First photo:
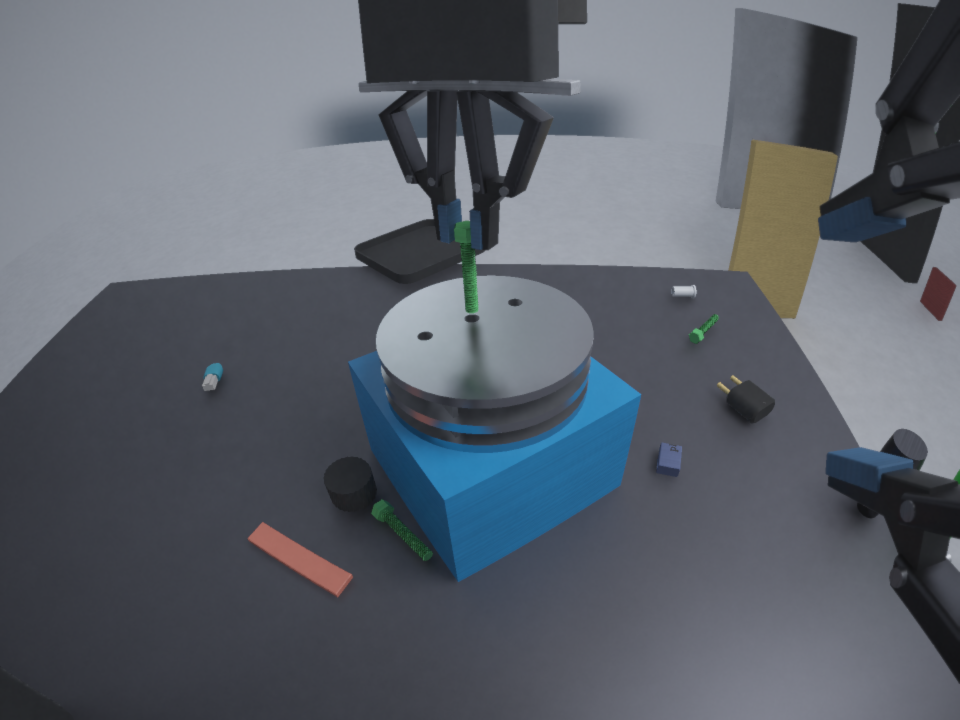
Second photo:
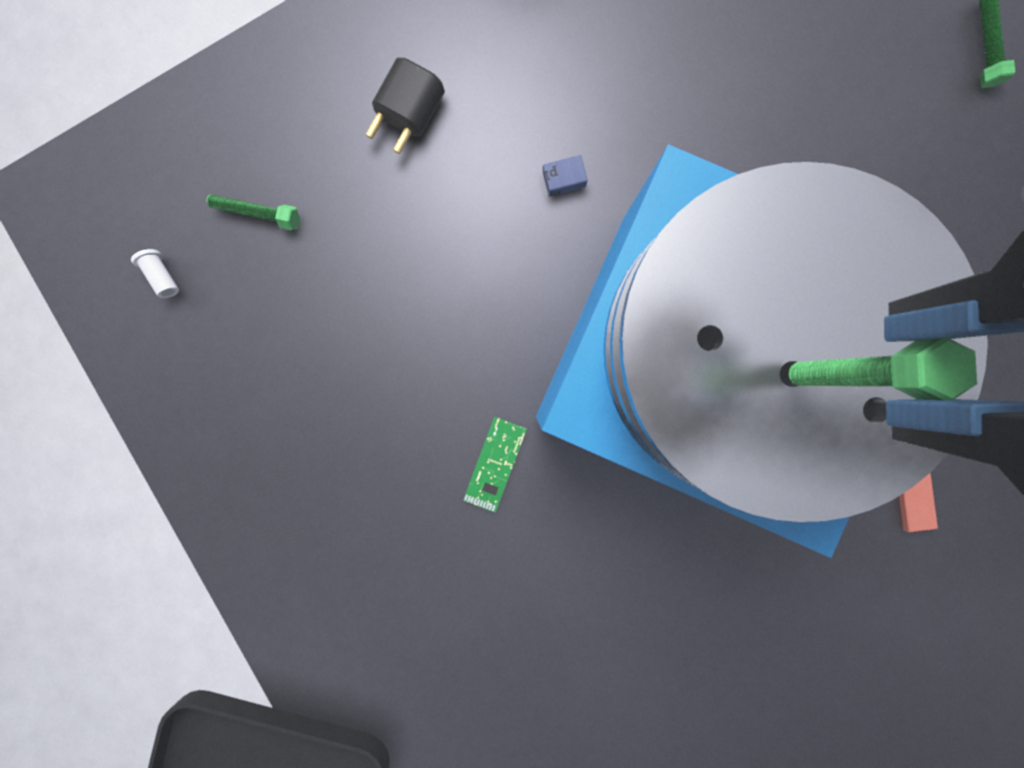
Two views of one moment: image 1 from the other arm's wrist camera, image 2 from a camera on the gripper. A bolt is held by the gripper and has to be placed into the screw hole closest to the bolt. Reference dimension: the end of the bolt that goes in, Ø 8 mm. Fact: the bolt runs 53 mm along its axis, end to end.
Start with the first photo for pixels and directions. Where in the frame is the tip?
[472, 310]

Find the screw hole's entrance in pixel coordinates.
[471, 318]

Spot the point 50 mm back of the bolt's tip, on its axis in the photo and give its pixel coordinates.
[466, 230]

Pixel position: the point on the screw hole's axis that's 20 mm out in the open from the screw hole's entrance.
[470, 288]

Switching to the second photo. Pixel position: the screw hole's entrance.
[792, 374]

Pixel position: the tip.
[800, 373]

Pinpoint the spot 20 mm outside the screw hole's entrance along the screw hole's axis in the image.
[832, 372]

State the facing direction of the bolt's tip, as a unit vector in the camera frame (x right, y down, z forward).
[0.02, 0.00, 1.00]

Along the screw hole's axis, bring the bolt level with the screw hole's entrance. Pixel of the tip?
[790, 374]

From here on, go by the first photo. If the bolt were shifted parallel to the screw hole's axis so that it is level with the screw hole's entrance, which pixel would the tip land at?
[472, 317]

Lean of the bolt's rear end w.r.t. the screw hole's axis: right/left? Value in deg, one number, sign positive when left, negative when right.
0
